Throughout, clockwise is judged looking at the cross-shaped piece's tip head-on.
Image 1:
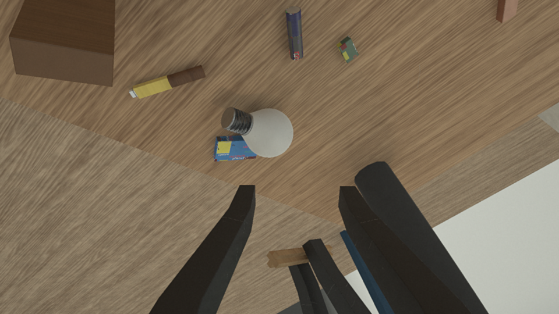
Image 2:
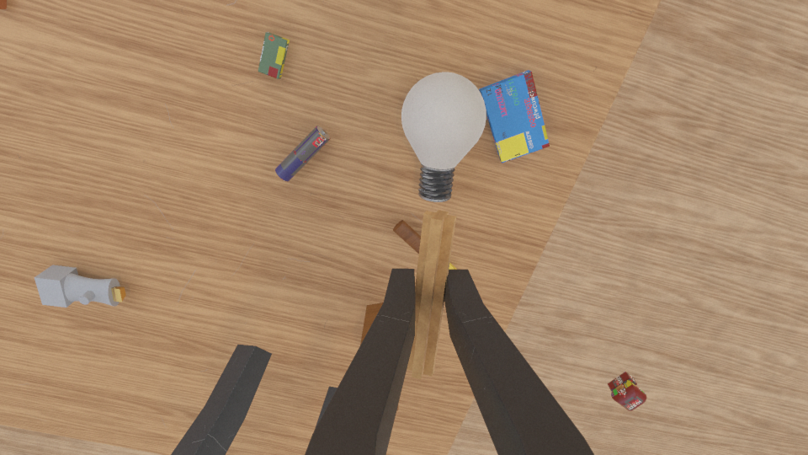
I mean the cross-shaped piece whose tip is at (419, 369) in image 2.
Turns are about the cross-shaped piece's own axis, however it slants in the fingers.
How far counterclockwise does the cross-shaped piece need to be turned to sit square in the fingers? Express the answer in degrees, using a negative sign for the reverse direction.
-17.0

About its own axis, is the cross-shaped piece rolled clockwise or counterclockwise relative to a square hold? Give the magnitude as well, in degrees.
17.0° counterclockwise

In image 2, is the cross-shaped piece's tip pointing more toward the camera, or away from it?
away
